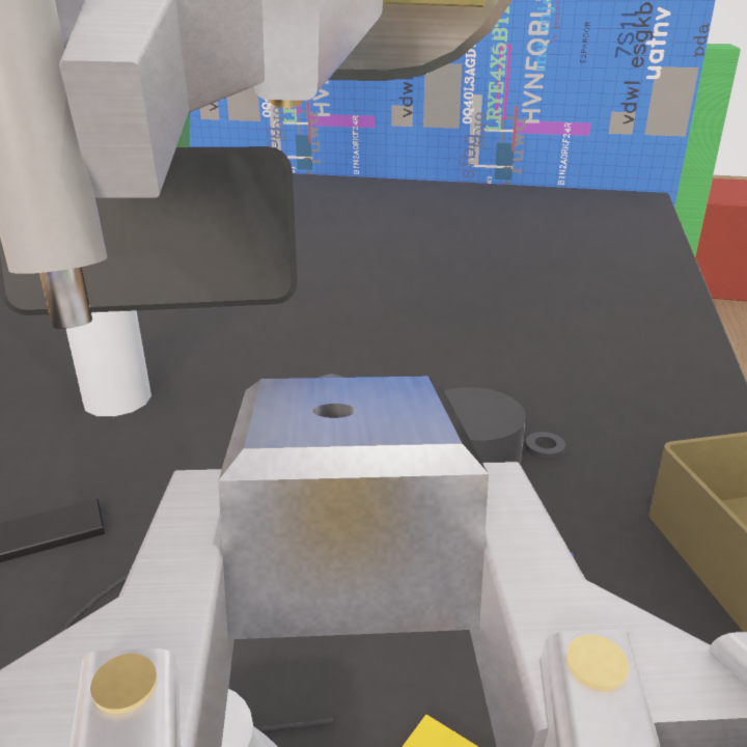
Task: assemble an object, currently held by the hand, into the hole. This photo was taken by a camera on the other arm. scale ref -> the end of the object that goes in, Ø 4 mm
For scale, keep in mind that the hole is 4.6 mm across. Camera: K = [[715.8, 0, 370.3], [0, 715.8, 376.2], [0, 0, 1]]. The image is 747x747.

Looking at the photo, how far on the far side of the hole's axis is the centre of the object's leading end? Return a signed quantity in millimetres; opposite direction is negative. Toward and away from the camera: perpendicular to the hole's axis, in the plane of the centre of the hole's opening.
7

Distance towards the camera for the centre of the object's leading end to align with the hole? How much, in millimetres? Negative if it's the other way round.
7

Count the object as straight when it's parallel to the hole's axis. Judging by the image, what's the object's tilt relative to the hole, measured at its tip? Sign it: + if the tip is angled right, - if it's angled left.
5.3°

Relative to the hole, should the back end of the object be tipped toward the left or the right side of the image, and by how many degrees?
Toward the right side, 5.3 degrees

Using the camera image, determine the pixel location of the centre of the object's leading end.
(72, 323)

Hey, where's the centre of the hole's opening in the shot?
(334, 410)

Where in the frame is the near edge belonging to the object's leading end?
(69, 328)

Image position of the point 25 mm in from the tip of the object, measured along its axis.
(12, 59)

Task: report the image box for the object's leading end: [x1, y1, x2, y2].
[52, 318, 93, 329]

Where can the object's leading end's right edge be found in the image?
(93, 321)

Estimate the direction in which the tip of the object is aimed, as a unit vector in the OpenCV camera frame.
[0.08, 0.94, 0.34]

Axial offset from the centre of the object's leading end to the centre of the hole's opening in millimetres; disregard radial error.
9 mm

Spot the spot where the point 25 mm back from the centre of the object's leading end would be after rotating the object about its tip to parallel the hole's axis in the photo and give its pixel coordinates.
(41, 60)

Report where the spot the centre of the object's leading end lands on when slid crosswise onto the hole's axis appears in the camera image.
(333, 326)

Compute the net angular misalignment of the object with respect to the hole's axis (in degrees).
5.5°
